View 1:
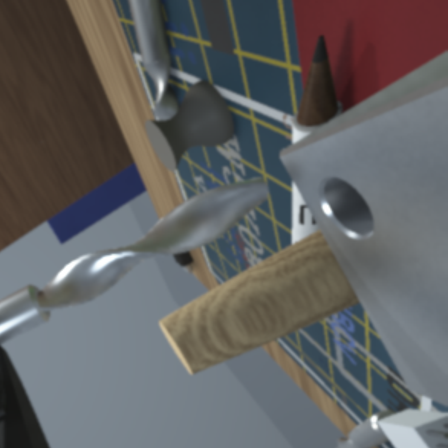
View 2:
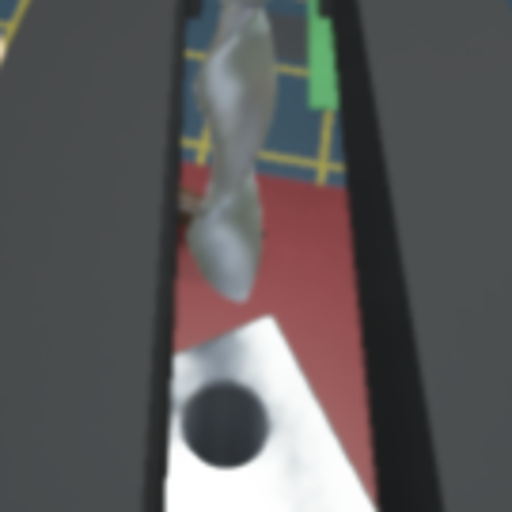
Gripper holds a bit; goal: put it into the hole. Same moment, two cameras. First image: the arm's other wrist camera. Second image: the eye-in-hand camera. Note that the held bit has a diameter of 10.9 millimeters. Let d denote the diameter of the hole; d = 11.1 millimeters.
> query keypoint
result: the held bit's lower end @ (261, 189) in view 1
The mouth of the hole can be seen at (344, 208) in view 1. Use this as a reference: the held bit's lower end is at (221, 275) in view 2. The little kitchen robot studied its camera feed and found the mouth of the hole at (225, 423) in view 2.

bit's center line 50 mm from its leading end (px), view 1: (46, 298)
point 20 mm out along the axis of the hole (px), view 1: (223, 273)
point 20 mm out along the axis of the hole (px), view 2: (233, 339)
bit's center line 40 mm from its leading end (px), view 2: (237, 56)
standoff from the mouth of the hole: 2.5 mm
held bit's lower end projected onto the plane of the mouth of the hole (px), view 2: (220, 285)
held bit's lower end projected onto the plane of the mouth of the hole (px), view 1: (273, 182)

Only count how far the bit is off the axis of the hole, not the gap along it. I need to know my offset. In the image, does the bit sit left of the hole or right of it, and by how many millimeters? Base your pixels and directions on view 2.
Left of it, 2.3 mm

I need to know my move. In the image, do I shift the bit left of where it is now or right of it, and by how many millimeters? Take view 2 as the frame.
Right of it, 2.3 mm

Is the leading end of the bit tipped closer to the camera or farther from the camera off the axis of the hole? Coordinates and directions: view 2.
closer

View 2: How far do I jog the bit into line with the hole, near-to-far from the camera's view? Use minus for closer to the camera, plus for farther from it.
-19.9 mm

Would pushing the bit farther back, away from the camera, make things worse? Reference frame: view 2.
Yes
